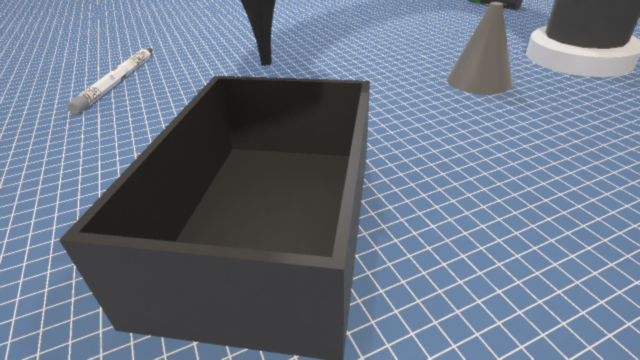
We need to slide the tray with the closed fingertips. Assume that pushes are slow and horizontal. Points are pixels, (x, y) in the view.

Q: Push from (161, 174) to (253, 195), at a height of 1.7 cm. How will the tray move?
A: It slides along with almost no turn.
